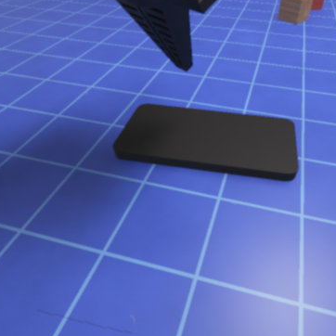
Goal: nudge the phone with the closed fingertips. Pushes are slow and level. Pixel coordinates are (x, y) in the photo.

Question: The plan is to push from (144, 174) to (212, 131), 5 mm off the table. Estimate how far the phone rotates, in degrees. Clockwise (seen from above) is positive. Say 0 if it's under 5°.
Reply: 18
